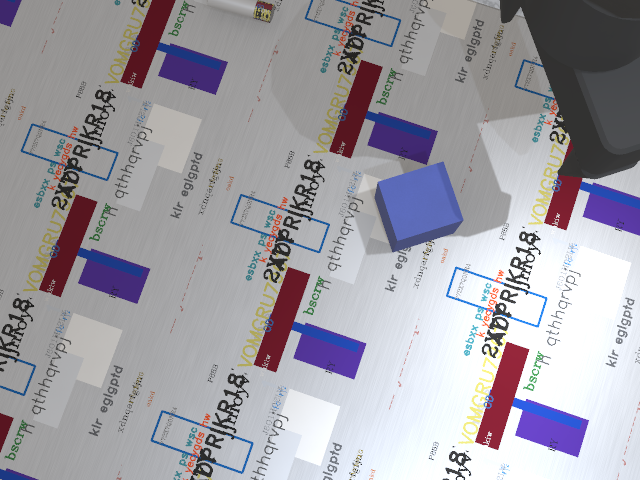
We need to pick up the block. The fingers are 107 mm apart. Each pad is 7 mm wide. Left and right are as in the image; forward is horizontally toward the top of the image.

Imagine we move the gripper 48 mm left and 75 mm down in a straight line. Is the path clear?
Yes.
